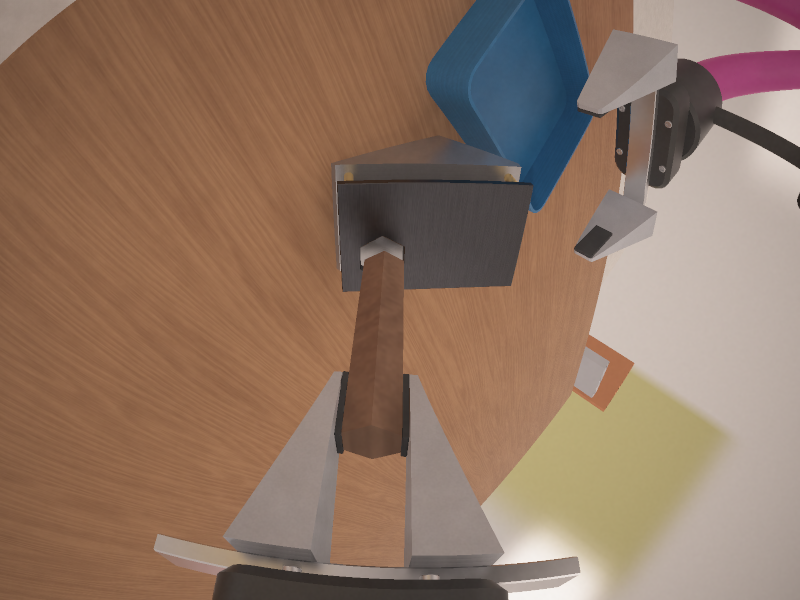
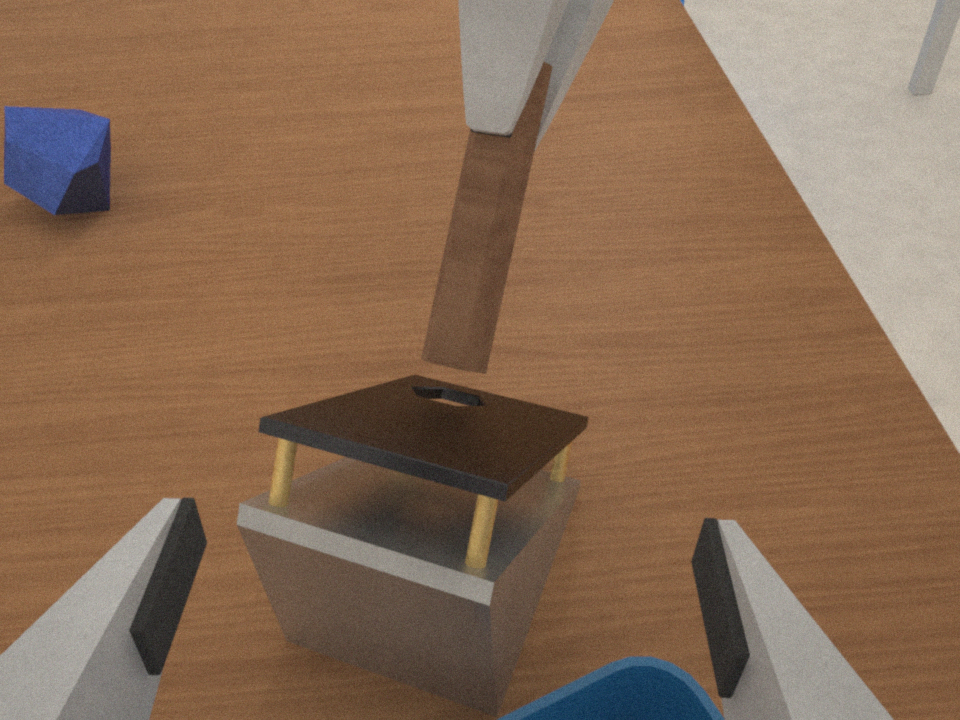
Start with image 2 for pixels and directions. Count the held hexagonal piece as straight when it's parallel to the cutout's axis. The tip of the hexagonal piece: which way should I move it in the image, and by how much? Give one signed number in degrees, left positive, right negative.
-2°
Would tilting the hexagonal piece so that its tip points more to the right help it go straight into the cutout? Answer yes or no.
yes
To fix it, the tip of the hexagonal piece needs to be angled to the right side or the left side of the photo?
It needs to be angled to the right side.
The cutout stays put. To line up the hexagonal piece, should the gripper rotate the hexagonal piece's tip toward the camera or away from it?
Rotate the tip 7° away from the camera.
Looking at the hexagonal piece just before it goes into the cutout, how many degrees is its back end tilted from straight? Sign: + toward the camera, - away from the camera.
-7°
